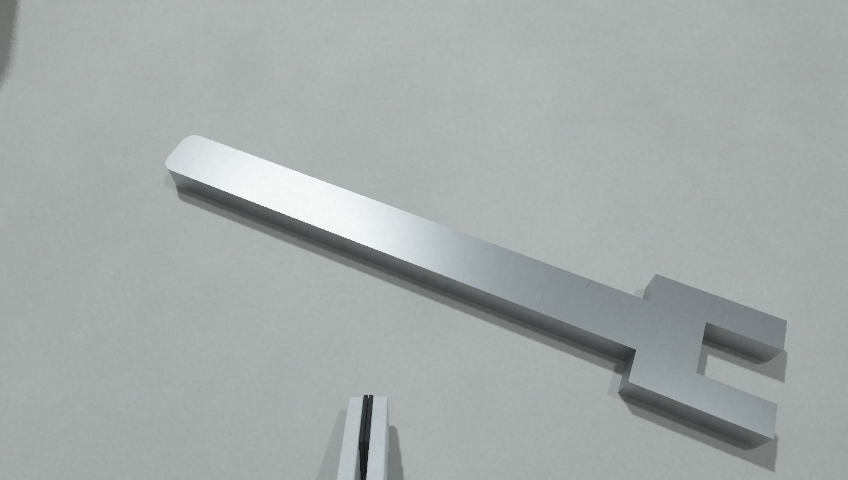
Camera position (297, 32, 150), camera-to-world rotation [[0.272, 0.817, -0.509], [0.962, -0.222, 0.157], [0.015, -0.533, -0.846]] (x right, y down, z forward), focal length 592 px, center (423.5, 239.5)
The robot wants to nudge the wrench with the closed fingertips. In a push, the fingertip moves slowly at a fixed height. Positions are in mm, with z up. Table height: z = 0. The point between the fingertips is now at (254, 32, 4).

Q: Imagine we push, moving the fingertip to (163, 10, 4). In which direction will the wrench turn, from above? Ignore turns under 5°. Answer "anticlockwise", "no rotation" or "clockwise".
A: clockwise

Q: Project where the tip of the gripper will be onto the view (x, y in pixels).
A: (236, 155)

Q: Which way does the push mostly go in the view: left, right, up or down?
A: up
